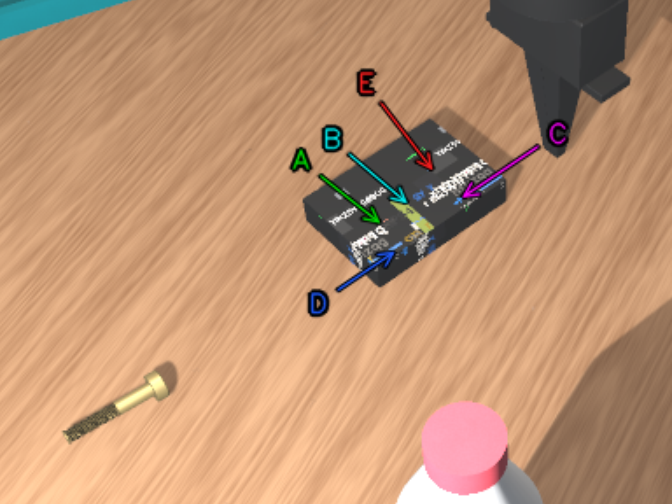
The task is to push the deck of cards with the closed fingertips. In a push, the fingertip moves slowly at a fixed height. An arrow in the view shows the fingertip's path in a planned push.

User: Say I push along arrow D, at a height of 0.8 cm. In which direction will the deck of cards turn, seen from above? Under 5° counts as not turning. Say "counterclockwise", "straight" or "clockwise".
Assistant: counterclockwise
